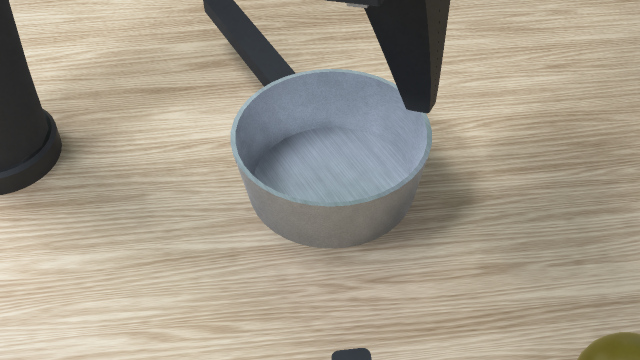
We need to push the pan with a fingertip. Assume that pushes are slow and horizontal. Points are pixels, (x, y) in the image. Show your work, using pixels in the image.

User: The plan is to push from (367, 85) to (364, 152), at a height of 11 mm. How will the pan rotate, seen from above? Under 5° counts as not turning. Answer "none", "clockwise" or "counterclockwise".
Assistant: Center of mass: (324, 156)
Looking along the push, its line passes 29 mm left of the center of mass.
Pushing on the left turns it clockwise.
Answer: clockwise
